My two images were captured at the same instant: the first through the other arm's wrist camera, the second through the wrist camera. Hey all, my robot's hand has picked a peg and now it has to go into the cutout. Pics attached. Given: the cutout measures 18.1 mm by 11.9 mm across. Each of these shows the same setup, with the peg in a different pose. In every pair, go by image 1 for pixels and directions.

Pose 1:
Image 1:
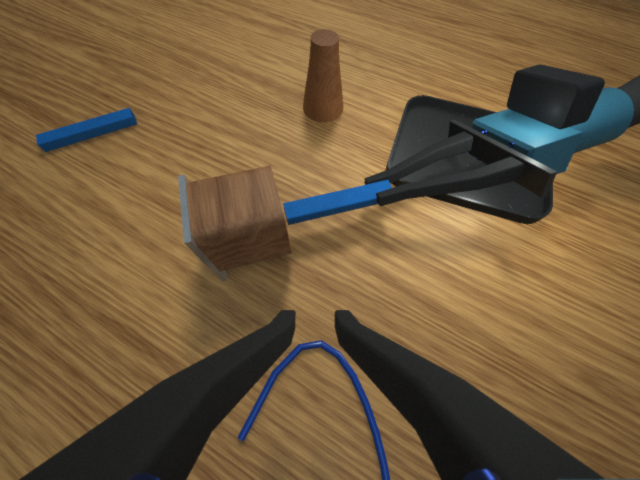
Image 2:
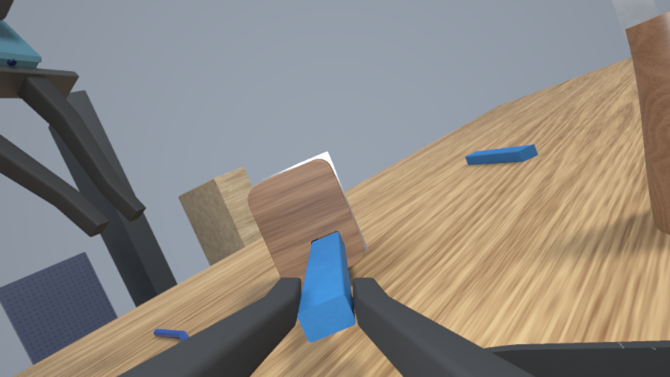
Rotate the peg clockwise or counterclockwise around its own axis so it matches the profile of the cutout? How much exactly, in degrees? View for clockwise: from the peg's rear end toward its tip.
0°
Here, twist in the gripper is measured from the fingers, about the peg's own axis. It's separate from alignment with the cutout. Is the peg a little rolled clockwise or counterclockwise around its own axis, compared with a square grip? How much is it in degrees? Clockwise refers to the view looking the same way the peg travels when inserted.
Counterclockwise, 23°
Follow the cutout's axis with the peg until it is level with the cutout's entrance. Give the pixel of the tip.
(282, 215)

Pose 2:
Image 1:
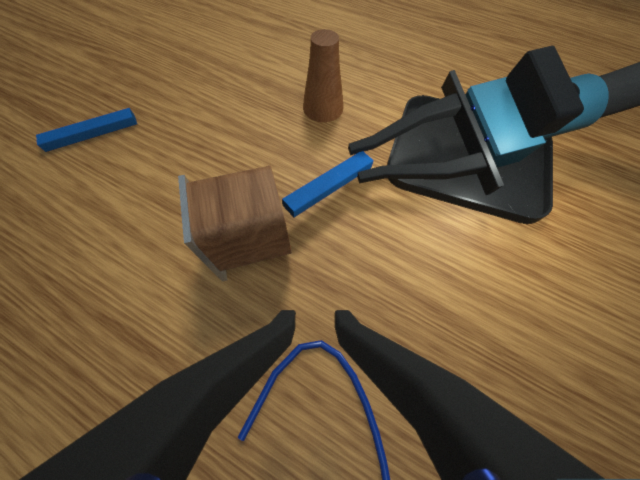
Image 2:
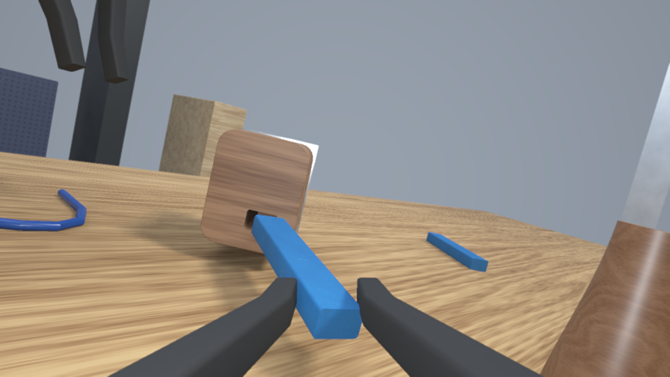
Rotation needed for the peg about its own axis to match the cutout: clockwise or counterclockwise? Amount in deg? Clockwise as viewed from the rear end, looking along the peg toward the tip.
Counterclockwise, 1°
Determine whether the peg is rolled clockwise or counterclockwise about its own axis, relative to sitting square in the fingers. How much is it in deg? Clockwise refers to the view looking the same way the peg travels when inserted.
Clockwise, 15°
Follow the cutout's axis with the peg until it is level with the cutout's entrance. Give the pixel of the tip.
(280, 210)

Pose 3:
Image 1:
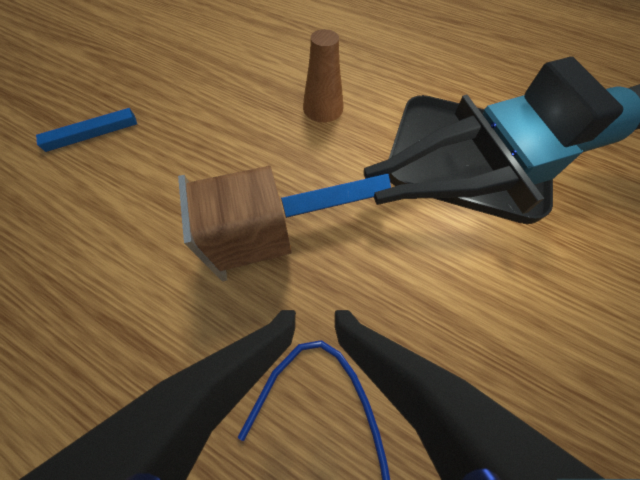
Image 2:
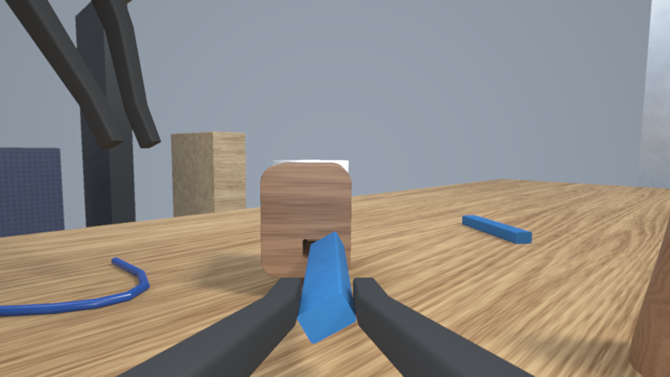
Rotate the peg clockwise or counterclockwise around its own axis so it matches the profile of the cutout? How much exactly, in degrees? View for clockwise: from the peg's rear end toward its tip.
Clockwise, 29°
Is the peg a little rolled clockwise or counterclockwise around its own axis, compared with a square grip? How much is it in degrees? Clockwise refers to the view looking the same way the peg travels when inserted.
Counterclockwise, 29°
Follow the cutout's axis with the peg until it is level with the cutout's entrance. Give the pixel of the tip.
(280, 208)

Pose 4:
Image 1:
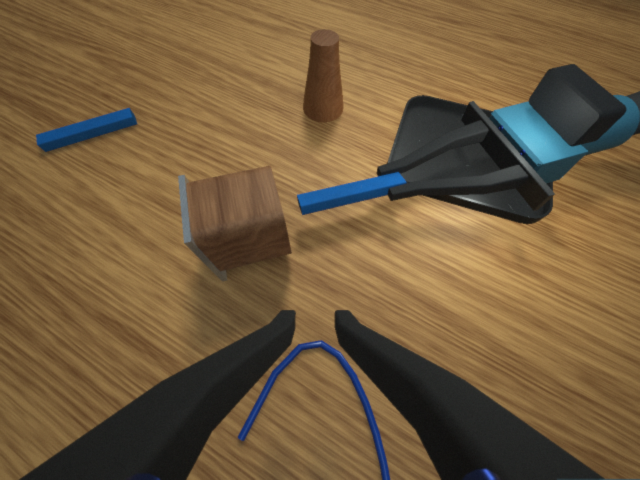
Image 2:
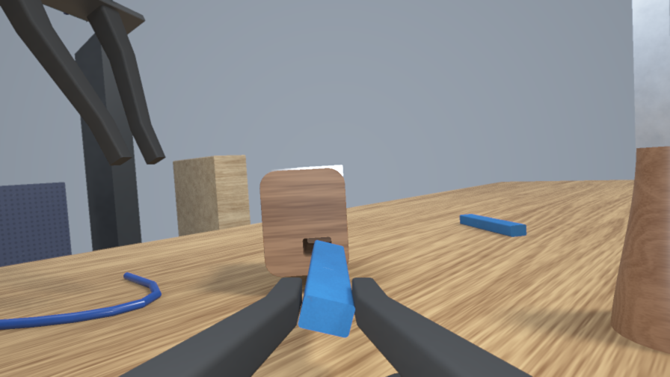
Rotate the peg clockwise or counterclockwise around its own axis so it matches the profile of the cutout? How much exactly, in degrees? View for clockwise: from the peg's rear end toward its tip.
Counterclockwise, 17°
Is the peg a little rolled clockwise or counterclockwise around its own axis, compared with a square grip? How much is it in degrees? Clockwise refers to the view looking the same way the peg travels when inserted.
Clockwise, 13°
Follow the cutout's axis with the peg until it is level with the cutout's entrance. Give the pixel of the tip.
(280, 209)

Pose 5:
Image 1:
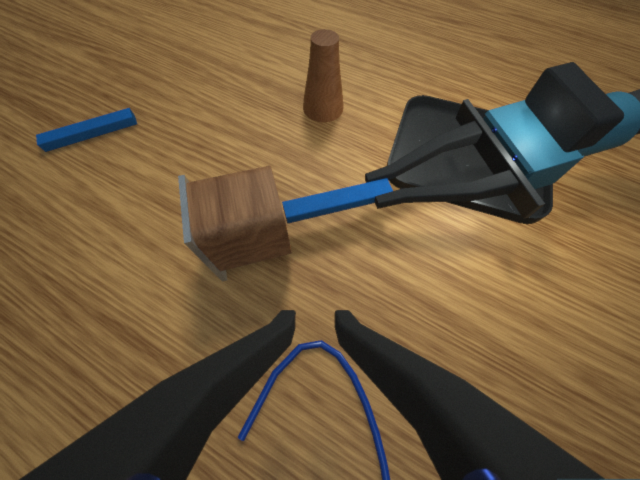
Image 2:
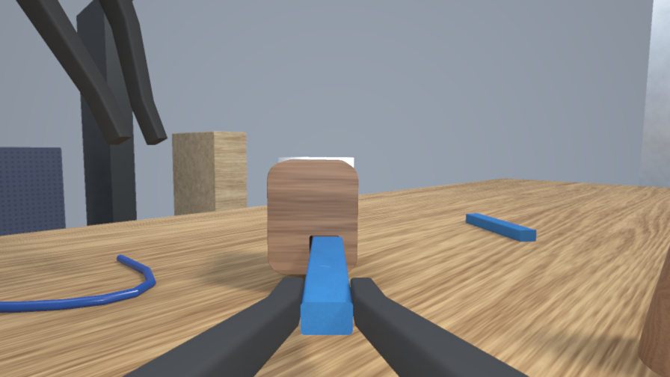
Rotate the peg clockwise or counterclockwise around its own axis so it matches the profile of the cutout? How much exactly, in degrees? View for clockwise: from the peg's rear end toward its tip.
0°
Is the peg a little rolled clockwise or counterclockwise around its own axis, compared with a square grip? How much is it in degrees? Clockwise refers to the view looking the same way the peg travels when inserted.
0°
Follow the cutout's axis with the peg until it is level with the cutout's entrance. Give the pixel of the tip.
(281, 213)

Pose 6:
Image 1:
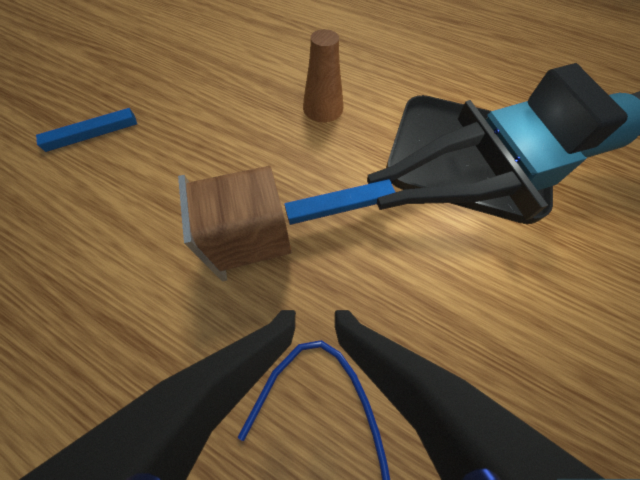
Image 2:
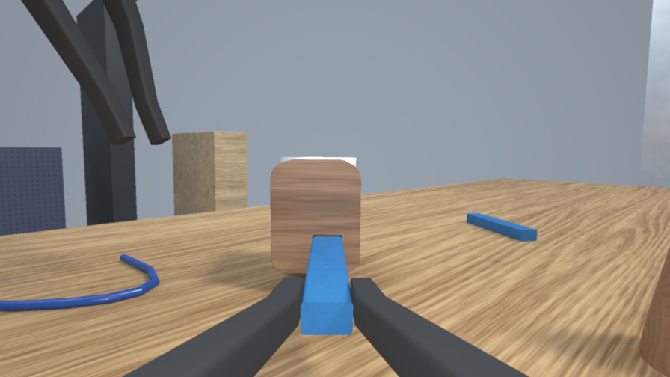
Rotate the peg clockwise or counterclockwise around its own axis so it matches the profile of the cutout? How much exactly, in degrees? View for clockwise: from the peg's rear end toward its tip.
0°
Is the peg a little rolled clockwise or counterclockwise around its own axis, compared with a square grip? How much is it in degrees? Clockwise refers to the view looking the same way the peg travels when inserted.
0°
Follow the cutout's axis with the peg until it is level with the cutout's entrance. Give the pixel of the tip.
(282, 215)
